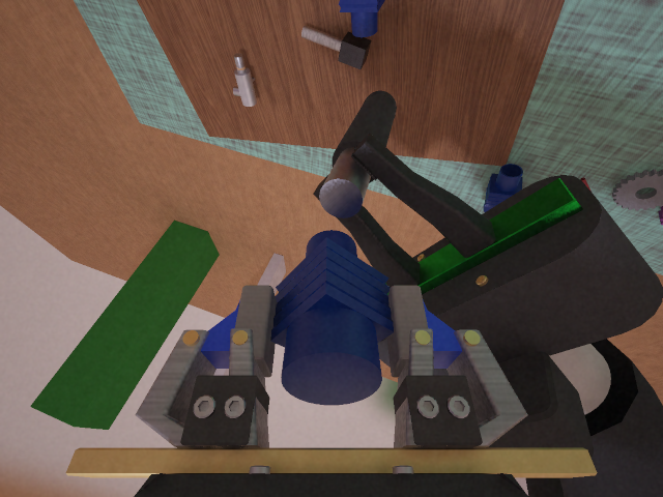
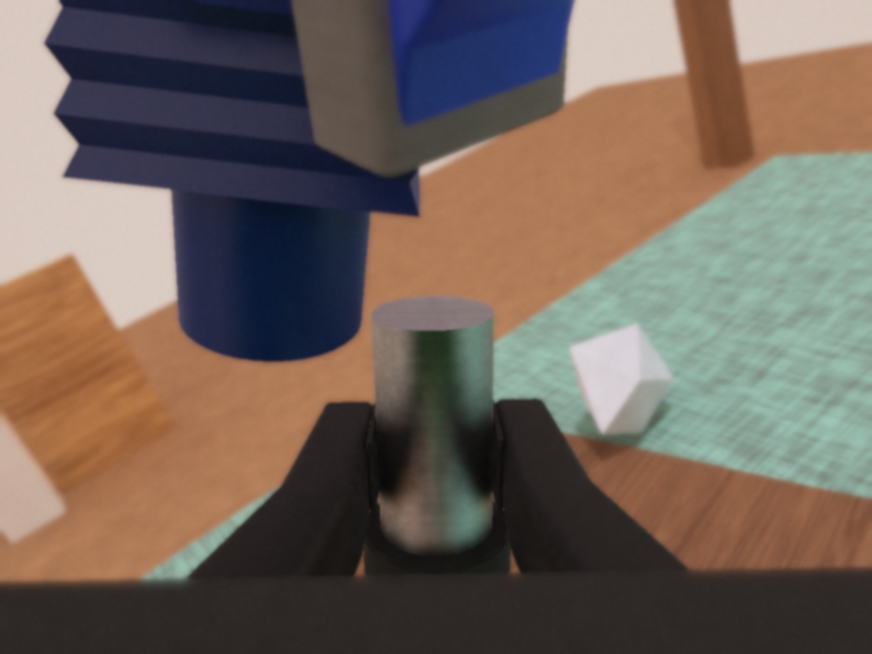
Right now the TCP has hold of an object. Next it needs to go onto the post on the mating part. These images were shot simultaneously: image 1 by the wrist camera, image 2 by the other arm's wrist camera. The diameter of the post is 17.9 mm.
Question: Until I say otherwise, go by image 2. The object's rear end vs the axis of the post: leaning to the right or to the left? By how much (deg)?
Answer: Right, 7 degrees

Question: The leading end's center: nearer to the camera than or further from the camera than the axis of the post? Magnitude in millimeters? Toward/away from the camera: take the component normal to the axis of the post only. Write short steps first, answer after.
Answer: Image 2: leading end at (272, 317), post at (432, 312)
Image 1: leading end at (331, 250), post at (340, 199)
Let g be the gap along the axis, d the offset away from image 2's camera, and s the offset to the right in image 2
s ≈ -21.3 mm
In image 2 it looks -0.3 mm out along the axis: 0.96 g + 0.28 d + 0.03 s = -0.3
In image 1 it looks 5.2 mm across the axis (right is positive): -0.97 d + 0.26 s = 5.2
Solving: g = 3.6 mm, d = -11.1 mm
So: Nearer, 11.1 mm

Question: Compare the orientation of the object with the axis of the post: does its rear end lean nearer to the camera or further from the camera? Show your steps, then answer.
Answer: If it were straight, the object would be seen about 74° from end-on
It's seen about 62° from end-on
Its rear end leans 74 - 62 = 12° nearer to the camera, so its leading end points further from the camera
So: Nearer
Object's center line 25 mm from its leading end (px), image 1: (331, 291)
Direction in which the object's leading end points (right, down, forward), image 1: [0.00, -0.63, 0.78]
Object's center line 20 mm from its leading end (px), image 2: (275, 158)
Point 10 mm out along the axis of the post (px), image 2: (431, 243)
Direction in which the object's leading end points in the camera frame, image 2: [-0.12, 0.87, 0.47]
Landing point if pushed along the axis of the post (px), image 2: (275, 344)
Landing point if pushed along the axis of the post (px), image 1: (333, 245)
